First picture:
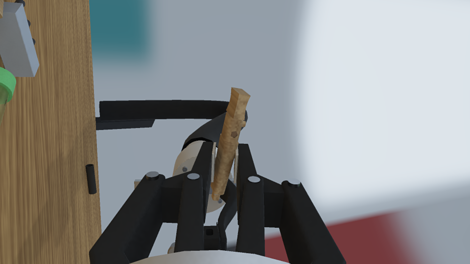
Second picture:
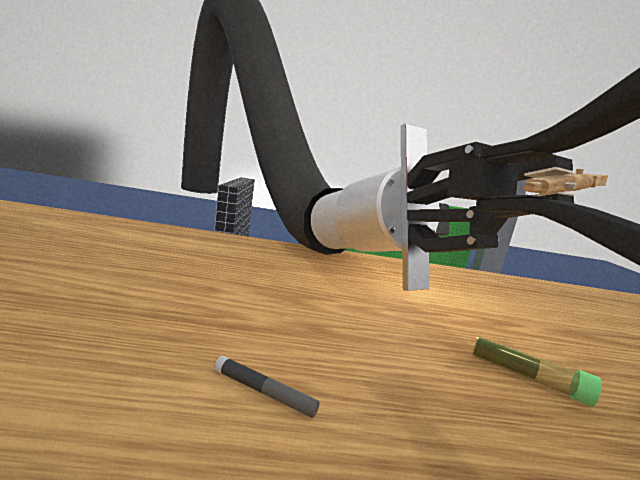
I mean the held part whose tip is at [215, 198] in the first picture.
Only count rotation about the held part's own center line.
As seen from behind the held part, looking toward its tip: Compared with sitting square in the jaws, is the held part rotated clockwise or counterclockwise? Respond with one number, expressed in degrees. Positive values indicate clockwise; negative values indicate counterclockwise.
-16.5

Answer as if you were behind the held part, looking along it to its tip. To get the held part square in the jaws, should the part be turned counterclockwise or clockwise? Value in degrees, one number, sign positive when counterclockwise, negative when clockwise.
-16.5
